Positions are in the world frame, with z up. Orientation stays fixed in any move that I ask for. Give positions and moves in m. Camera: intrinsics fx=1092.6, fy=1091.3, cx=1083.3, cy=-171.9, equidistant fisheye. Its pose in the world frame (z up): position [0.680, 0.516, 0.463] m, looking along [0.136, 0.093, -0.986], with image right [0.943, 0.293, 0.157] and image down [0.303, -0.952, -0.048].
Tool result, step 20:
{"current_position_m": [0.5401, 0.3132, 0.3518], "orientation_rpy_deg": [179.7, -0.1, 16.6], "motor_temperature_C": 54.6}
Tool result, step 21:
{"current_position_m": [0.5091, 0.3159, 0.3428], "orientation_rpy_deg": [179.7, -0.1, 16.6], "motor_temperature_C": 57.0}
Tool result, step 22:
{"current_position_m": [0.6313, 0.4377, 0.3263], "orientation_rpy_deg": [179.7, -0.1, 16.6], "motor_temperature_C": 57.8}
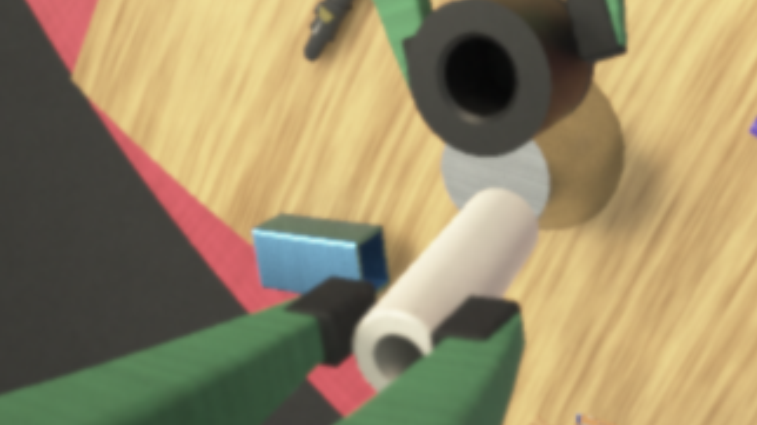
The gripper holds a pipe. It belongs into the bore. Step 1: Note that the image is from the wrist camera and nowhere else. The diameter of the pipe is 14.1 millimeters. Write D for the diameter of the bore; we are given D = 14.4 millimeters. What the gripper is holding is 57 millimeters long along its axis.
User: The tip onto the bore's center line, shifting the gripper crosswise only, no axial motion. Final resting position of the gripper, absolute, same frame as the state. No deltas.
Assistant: [0.6201, 0.4618, 0.3261]
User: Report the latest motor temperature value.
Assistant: 57.8 C
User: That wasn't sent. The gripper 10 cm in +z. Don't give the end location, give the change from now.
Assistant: [0.0000, 0.0000, 0.1000]
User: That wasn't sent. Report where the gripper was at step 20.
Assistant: [0.5401, 0.3132, 0.3518]
